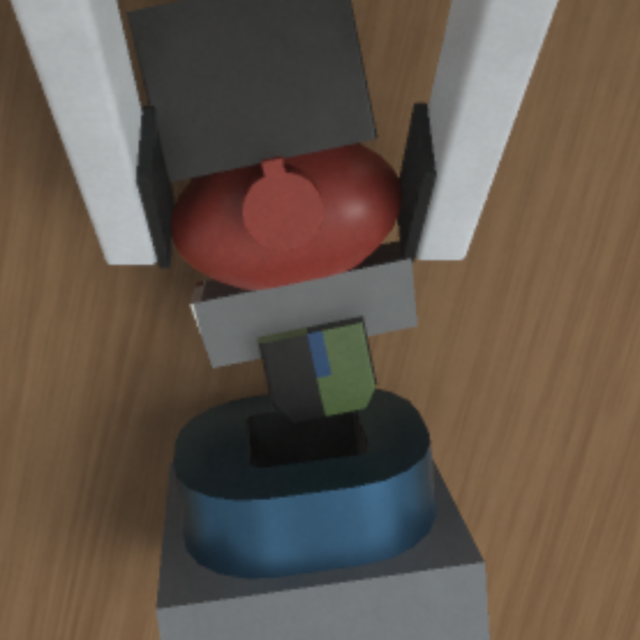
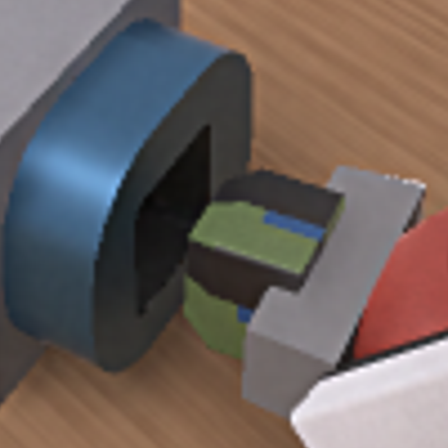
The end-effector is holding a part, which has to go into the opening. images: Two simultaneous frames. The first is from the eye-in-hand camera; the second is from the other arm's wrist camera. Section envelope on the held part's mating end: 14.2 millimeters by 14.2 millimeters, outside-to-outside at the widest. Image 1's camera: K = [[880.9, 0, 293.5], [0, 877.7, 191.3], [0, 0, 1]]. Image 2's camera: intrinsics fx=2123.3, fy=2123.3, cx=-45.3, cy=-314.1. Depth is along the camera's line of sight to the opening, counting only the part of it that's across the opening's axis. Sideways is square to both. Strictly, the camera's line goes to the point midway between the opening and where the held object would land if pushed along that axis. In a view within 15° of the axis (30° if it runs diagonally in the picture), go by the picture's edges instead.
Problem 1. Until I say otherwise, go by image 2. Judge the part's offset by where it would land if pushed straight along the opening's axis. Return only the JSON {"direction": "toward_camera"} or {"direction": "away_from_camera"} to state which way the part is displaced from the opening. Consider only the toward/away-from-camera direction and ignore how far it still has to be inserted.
{"direction": "toward_camera"}

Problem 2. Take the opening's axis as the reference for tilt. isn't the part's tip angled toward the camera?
yes

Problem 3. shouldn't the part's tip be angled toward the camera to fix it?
no

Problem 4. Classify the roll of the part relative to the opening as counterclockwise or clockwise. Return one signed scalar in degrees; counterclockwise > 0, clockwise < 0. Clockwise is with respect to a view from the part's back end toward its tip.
-4

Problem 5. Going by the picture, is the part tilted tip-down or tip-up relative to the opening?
tip-down

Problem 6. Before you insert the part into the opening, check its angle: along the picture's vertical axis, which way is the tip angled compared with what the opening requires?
Down
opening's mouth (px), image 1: (304, 433)
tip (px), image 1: (327, 398)
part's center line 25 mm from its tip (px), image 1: (290, 230)
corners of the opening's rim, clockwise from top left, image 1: (246, 415), (351, 402), (370, 452), (251, 468)
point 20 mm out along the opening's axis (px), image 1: (291, 301)
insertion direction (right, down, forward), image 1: [0.10, 0.98, 0.20]
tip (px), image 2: (205, 247)
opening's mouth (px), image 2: (173, 219)
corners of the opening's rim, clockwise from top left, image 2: (210, 119), (208, 228), (136, 321), (136, 209)
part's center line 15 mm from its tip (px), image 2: (341, 292)
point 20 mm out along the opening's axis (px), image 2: (342, 291)
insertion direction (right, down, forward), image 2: [-0.83, -0.25, 0.51]
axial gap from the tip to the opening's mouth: 6 mm
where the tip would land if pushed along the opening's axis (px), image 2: (157, 226)
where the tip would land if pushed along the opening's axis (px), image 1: (330, 435)
